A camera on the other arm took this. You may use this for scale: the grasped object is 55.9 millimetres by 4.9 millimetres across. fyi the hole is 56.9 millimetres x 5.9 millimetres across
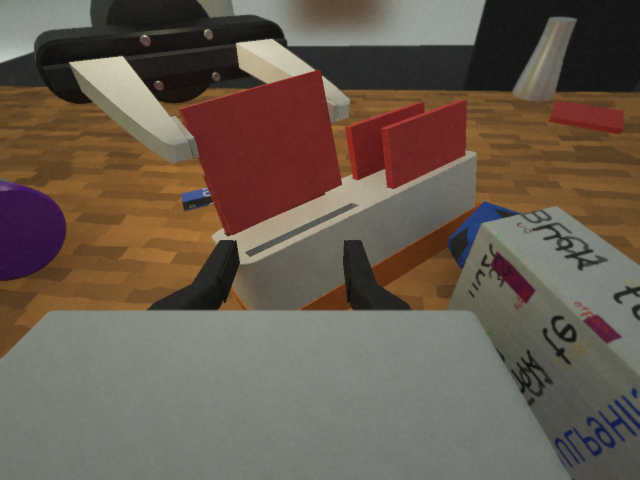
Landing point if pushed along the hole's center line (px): (294, 225)
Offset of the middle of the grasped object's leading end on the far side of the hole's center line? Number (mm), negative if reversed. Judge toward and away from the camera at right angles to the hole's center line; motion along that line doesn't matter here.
5
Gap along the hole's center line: 9 mm
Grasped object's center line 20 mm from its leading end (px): (276, 163)
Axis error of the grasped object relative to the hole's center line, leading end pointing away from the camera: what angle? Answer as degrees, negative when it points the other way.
1
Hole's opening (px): (305, 227)
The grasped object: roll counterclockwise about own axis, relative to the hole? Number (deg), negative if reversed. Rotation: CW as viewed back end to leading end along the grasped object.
0
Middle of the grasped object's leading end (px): (289, 207)
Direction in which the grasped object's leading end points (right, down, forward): [0.21, 0.84, 0.51]
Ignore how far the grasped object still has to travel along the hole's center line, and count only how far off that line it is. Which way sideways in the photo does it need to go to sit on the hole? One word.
right
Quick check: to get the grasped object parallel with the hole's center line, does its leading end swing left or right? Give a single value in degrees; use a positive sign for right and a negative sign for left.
-1
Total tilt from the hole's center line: 2°
